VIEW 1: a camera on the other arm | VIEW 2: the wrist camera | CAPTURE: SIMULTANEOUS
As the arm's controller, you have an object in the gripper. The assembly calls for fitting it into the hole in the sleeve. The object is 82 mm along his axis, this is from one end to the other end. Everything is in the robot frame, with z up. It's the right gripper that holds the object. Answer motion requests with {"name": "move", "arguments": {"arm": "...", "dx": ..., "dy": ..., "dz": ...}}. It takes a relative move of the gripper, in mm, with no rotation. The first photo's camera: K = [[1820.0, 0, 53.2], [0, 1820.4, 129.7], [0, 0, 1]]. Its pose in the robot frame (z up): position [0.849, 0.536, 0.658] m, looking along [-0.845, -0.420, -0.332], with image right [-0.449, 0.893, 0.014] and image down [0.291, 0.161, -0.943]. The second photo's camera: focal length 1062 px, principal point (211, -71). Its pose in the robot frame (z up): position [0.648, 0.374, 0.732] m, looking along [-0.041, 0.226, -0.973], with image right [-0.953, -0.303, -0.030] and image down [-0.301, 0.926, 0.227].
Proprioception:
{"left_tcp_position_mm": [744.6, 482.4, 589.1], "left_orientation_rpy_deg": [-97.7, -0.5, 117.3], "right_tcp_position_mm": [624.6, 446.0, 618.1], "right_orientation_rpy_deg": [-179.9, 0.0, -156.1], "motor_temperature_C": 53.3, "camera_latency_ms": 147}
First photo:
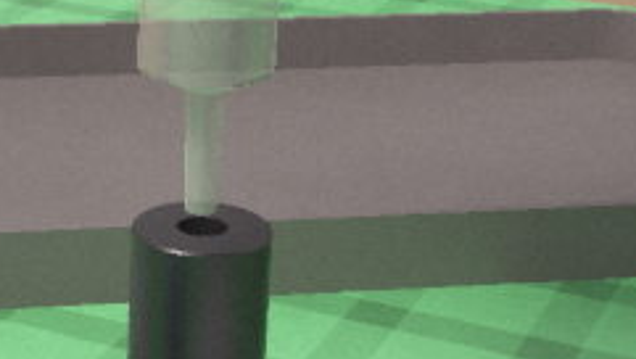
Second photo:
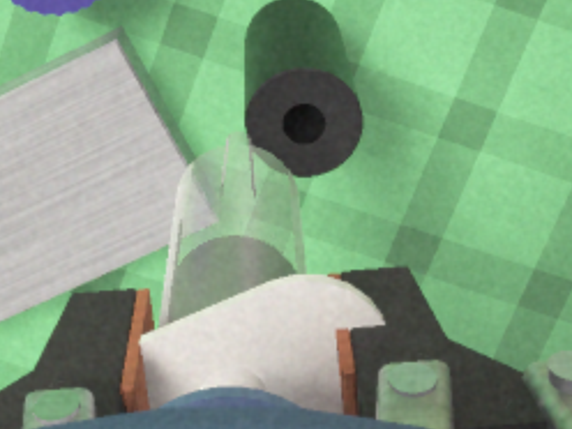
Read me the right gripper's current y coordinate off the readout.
446.0 mm
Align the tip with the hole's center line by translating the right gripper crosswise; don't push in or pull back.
{"name": "move", "arguments": {"arm": "right", "dx": -10.9, "dy": -4.0, "dz": 0.0}}
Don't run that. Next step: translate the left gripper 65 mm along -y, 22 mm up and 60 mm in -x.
{"name": "move", "arguments": {"arm": "left", "dx": -60.0, "dy": -65.0, "dz": 22.0}}
